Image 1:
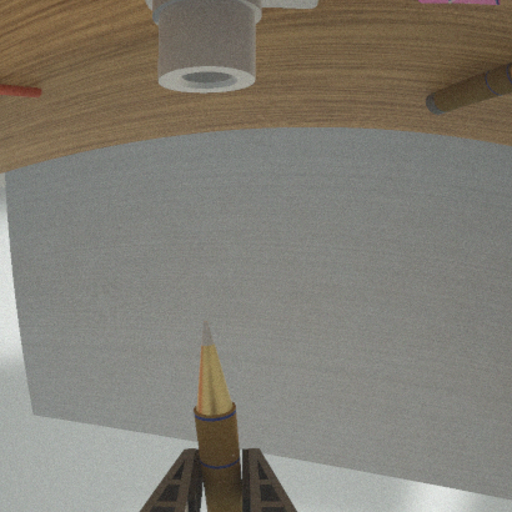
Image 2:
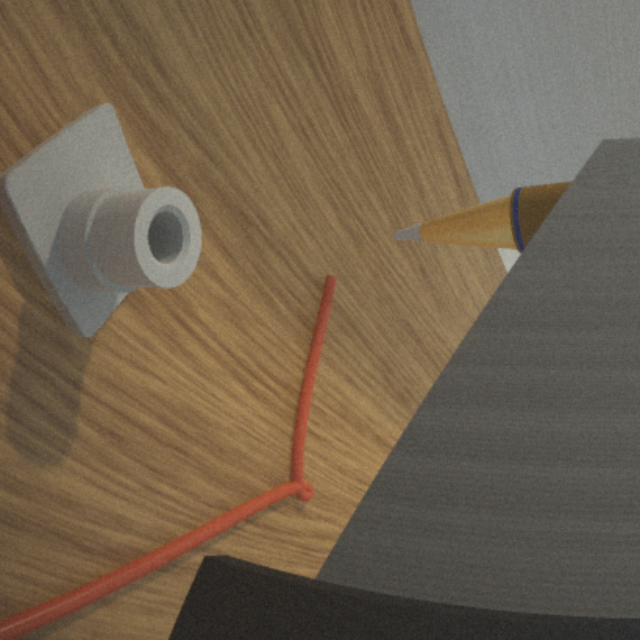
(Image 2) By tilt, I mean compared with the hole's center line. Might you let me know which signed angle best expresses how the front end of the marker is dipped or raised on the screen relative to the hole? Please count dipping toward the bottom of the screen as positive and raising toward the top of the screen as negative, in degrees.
+5°
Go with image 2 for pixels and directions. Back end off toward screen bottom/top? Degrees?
Toward screen top, 5°
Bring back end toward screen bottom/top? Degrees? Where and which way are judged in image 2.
Toward screen bottom, 5°
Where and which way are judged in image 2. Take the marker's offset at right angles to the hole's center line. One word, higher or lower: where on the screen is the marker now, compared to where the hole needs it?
lower
